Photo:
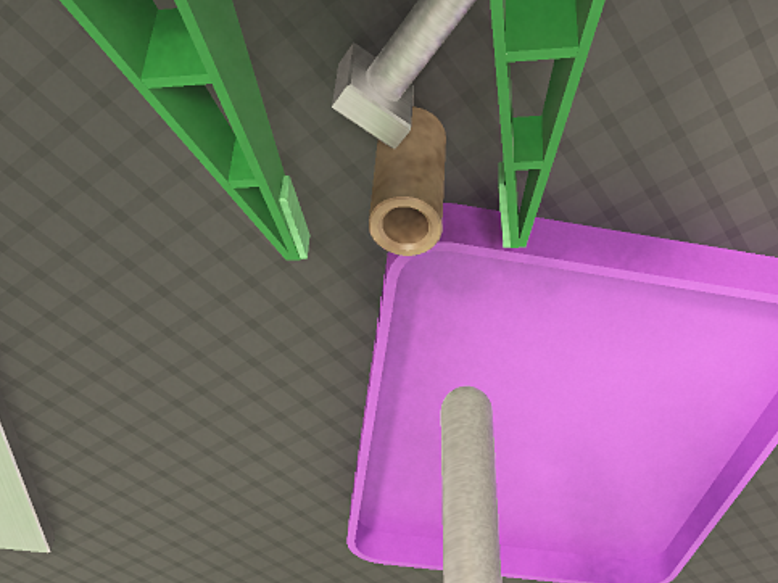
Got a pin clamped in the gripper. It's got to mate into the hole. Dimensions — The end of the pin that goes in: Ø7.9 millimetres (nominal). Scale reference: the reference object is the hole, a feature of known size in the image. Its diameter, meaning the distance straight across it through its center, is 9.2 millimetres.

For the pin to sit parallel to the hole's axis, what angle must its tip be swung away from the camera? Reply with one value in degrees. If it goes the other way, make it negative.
+2

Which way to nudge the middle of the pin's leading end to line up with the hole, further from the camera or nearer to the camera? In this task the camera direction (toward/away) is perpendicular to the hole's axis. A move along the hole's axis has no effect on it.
further

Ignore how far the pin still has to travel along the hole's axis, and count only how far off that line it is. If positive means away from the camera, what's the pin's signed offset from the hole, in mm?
-13.5 mm

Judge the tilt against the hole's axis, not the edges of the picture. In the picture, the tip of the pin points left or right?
left
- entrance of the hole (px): (405, 228)
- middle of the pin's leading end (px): (466, 392)
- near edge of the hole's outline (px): (405, 209)
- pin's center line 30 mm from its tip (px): (471, 564)
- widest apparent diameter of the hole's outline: 47 px
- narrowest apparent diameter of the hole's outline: 37 px
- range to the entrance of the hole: 19.1 cm
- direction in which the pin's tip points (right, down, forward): [-0.03, -0.86, 0.52]
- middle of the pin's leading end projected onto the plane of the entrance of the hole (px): (470, 173)
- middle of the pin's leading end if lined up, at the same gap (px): (389, 441)
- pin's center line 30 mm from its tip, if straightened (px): (462, 560)
